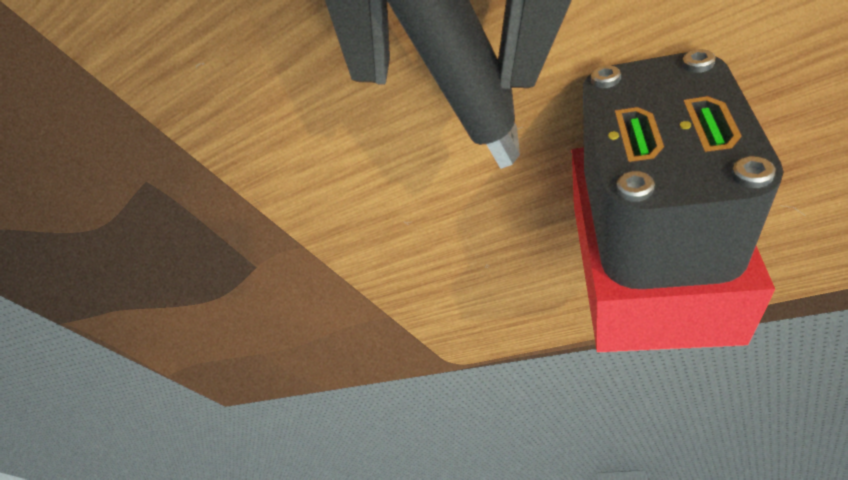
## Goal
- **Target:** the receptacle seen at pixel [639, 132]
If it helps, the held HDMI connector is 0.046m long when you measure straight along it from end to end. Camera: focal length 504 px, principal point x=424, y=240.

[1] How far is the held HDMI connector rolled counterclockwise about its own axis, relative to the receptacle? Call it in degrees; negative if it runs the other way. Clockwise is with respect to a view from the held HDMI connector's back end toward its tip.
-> 1
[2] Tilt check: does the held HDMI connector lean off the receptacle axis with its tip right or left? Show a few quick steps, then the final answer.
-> Tip at x=509, y=144
30 mm back along its center line: x=446, y=28
If it were straight, that would be at x=488, y=15
The difference has a component of 43.6 px left
At about 5.53 px/mm, that's 43.6 / 5.53 = 7.9 mm
Its back end leans asin(7.9 / 30) = 15° that way, so its tip points right
Answer: right
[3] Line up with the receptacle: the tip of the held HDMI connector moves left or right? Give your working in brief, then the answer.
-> Tip at x=509, y=144, receptacle at x=639, y=132
Gap along the axis ≈ 2.0 mm
Pushed straight in, it lands at x=510, y=151
Its miss has a component of 130.1 px left
Scale that way ≈ 4.81 px/mm
Offset = 130.1 / 4.81 = 27.0 mm
Answer: right
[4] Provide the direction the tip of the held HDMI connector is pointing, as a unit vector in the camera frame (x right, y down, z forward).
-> [0.49, 0.58, 0.65]
